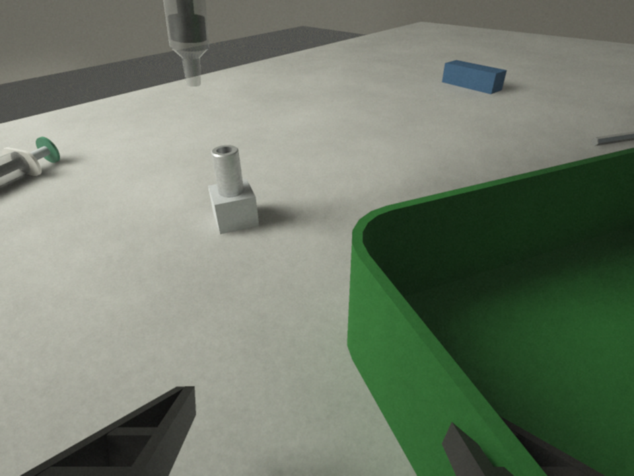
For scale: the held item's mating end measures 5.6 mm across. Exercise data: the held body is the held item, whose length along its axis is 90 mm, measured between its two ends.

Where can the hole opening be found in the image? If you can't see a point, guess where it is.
(224, 150)
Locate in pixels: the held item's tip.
(193, 84)
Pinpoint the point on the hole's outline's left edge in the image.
(216, 151)
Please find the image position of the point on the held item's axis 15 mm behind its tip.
(188, 33)
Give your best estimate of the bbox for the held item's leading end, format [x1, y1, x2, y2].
[186, 82, 200, 86]
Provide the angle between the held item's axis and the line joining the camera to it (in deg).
73
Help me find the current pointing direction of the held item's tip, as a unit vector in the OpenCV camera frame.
[-0.07, 0.79, 0.61]
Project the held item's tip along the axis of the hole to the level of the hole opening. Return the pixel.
(207, 154)
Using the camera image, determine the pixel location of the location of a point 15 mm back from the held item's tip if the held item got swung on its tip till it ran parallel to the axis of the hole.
(184, 33)
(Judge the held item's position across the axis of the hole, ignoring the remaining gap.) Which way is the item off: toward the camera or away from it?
Toward the camera, 2.3 mm.
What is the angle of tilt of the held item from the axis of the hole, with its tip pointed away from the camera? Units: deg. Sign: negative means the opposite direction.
+3
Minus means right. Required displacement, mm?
-6.5 mm
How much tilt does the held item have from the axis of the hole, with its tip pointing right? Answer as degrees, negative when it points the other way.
-5
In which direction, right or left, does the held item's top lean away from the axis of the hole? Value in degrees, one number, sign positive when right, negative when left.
+5
